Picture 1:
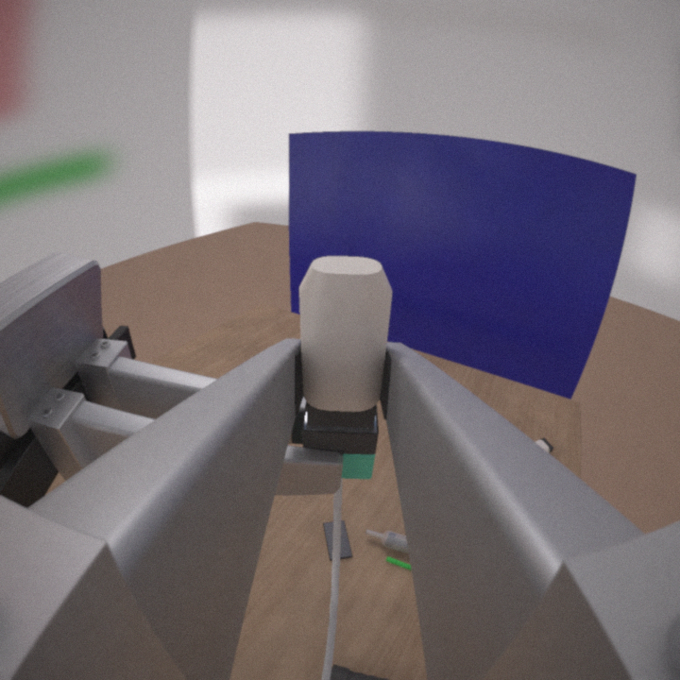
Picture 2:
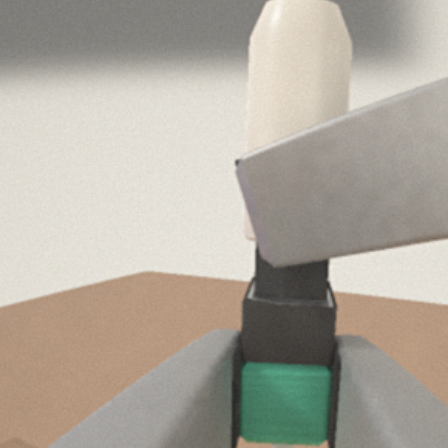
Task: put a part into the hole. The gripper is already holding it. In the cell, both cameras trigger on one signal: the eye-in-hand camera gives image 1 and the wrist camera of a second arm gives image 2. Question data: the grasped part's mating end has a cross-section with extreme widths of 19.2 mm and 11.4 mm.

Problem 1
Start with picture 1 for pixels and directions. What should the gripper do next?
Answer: It's lined up and straight, so push it straight in.
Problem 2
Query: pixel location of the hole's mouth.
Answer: (340, 415)
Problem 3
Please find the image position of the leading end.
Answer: (340, 414)
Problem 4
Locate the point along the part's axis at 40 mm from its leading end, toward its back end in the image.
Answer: (345, 290)
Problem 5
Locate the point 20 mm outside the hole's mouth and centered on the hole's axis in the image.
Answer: (343, 361)
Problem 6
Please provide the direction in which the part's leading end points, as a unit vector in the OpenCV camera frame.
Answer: [-0.03, 0.85, 0.53]
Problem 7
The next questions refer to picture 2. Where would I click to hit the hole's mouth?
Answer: (290, 290)
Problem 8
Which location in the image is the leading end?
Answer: (290, 286)
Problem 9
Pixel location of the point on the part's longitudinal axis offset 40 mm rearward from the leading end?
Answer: (300, 47)
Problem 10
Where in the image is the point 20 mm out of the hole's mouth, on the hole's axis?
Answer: (295, 171)
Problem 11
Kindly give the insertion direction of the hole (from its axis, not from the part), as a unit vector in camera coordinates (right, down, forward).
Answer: [-0.04, 0.96, 0.27]
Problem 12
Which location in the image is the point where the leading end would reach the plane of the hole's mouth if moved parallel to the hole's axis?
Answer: (290, 290)
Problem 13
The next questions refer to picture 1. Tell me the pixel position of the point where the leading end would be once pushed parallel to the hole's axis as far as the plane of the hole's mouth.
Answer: (340, 415)
